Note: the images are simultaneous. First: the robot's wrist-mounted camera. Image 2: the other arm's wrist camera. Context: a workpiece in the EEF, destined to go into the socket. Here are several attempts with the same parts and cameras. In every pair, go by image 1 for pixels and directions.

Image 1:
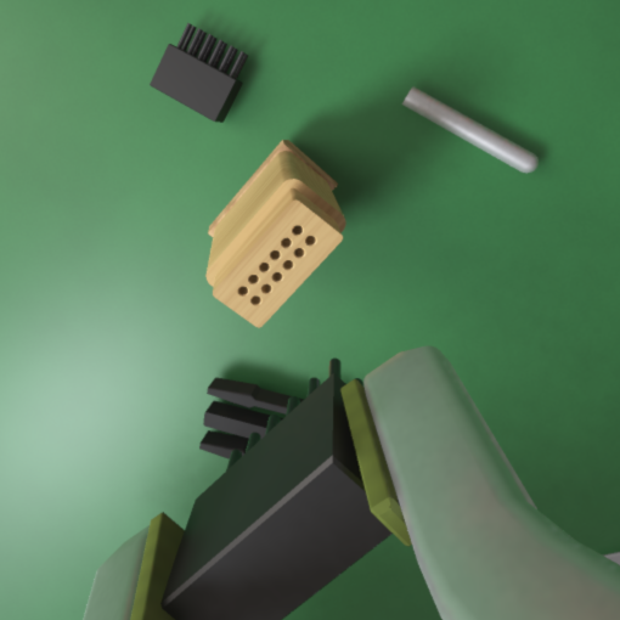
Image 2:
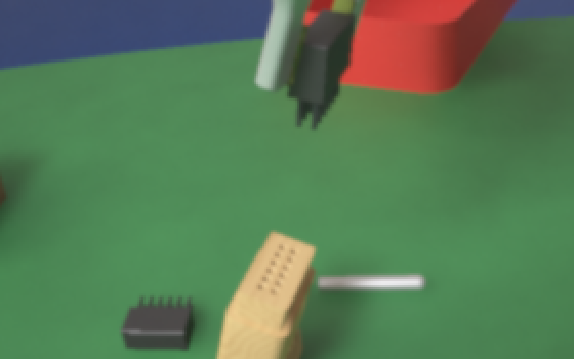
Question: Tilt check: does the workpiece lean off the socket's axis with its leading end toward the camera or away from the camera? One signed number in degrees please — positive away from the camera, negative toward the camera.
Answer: 7
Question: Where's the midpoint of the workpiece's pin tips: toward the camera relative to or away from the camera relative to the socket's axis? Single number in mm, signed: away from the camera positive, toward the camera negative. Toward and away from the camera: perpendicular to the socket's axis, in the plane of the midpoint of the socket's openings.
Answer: -2
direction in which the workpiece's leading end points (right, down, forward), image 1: [0.14, -0.21, 0.97]

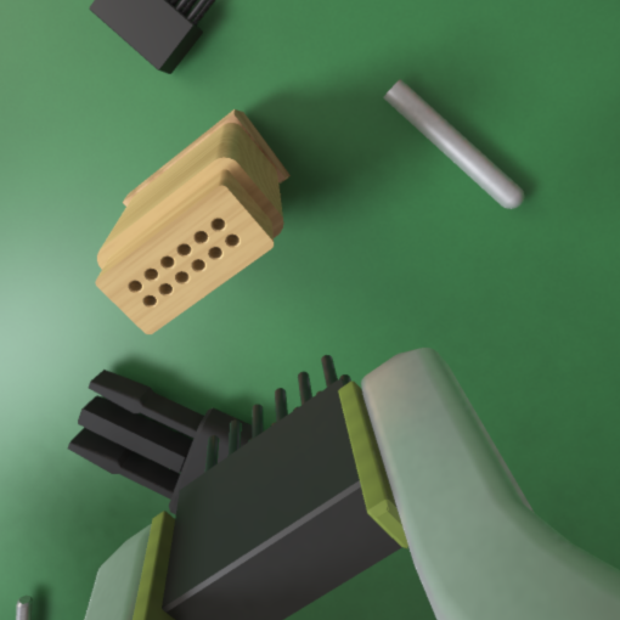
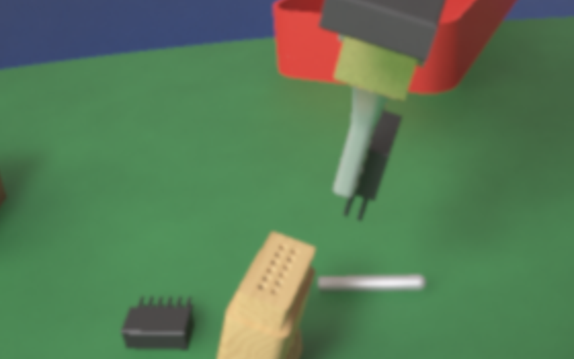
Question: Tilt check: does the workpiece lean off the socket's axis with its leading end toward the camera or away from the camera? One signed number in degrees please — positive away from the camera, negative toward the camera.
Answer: 2
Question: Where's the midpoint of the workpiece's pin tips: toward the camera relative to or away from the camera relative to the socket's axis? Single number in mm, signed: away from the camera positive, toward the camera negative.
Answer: 5
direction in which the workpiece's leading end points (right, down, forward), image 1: [-0.02, -0.31, 0.95]

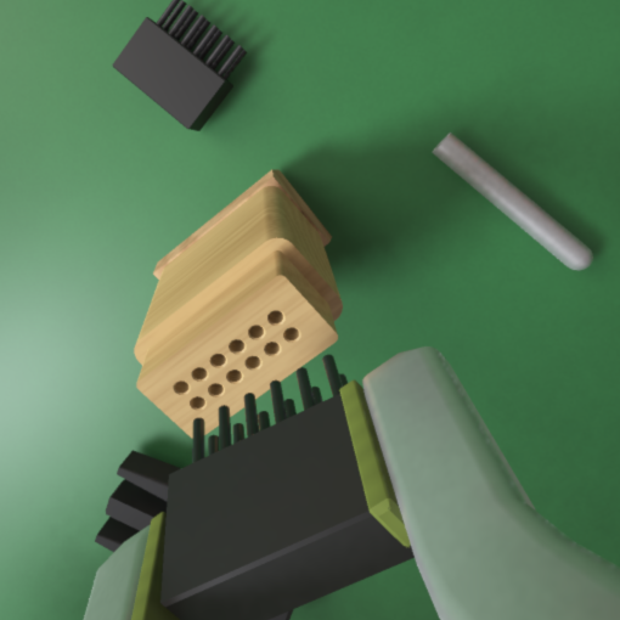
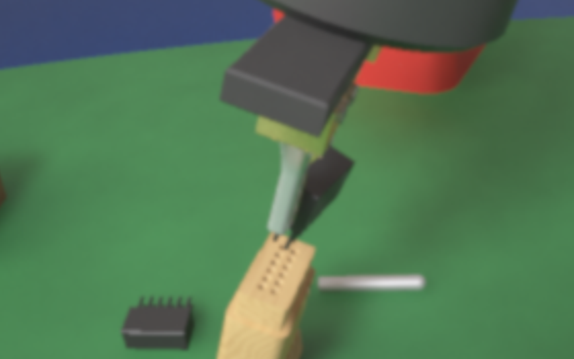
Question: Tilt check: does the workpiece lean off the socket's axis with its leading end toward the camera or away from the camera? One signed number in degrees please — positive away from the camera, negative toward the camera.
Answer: -7
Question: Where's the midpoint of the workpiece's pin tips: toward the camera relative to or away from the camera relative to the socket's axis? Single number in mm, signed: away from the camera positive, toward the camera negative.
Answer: -2
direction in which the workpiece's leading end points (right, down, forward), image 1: [-0.10, -0.42, 0.90]

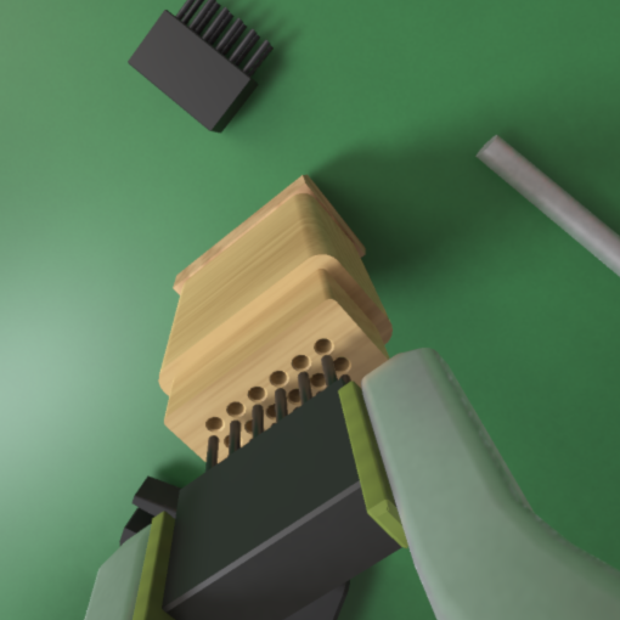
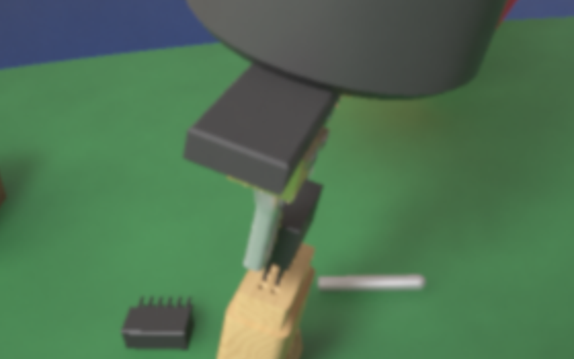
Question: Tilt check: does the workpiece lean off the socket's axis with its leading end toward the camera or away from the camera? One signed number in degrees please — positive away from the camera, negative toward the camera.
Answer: 0
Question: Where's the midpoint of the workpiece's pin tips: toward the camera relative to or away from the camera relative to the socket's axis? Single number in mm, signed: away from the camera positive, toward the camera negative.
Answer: 0
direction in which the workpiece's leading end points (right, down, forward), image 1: [-0.02, -0.31, 0.95]
